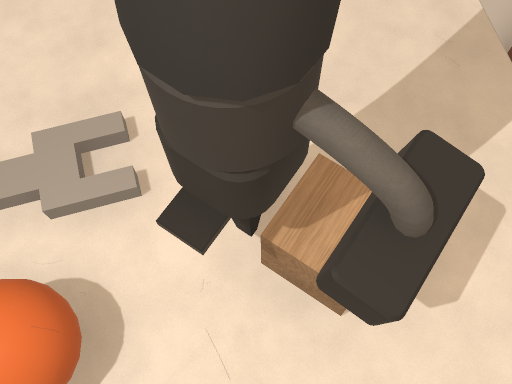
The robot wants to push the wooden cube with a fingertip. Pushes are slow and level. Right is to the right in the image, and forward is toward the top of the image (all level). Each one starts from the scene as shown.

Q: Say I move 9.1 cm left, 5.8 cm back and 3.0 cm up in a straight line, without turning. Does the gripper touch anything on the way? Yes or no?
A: Yes

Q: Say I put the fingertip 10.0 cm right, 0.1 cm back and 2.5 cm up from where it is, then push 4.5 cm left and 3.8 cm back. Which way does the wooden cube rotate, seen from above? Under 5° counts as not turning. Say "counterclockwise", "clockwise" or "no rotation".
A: clockwise

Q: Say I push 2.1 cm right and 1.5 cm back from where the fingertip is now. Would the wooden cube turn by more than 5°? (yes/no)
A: yes
